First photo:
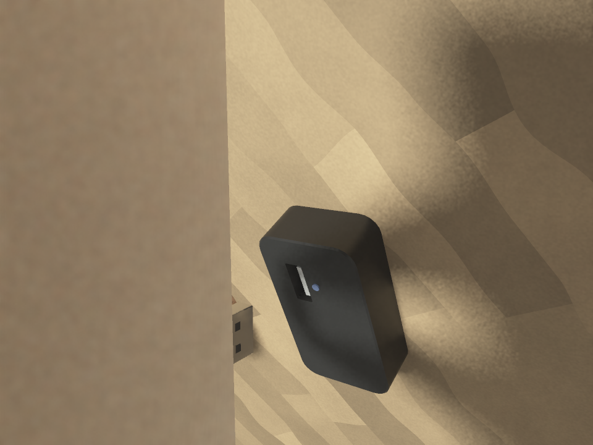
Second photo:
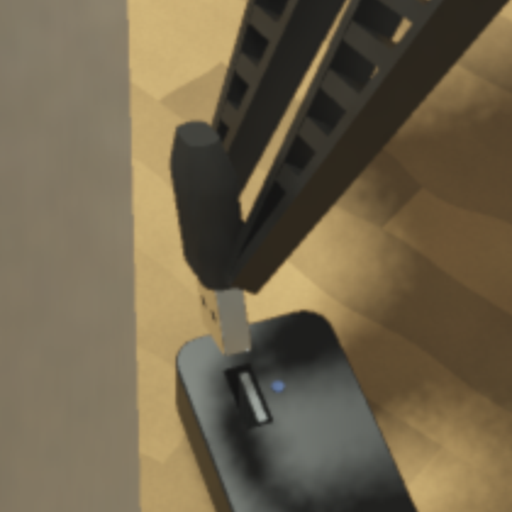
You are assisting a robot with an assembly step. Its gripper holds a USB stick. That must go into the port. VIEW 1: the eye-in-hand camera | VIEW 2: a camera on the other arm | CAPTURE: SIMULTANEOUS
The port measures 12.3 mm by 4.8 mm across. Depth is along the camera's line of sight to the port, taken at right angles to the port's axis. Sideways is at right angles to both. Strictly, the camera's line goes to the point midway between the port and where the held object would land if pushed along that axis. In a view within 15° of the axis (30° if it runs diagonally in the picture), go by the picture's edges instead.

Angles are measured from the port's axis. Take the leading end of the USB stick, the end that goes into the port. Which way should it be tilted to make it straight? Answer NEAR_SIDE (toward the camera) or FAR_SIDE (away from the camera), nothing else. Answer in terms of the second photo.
FAR_SIDE
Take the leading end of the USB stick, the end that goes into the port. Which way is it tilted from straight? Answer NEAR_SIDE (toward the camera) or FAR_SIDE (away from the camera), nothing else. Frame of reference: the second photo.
NEAR_SIDE
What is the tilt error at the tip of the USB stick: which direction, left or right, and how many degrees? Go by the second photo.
Right, 9.2°
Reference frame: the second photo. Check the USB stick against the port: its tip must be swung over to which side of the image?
Left
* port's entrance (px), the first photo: (299, 283)
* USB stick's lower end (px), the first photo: (246, 327)
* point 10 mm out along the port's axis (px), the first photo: (278, 310)
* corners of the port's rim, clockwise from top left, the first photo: (284, 263), (300, 266), (312, 302), (297, 298)
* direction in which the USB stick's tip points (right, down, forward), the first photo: [0.57, -0.18, 0.80]
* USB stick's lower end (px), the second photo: (227, 336)
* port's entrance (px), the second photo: (248, 395)
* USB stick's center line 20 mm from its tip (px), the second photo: (210, 222)
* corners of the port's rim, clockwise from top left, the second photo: (222, 370), (249, 362), (274, 421), (246, 430)
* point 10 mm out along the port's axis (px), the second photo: (250, 362)
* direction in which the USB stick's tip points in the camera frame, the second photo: [0.10, 0.87, 0.48]
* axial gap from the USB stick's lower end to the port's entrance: 18 mm
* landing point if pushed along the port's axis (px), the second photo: (224, 397)
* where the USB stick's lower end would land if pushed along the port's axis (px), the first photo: (286, 277)
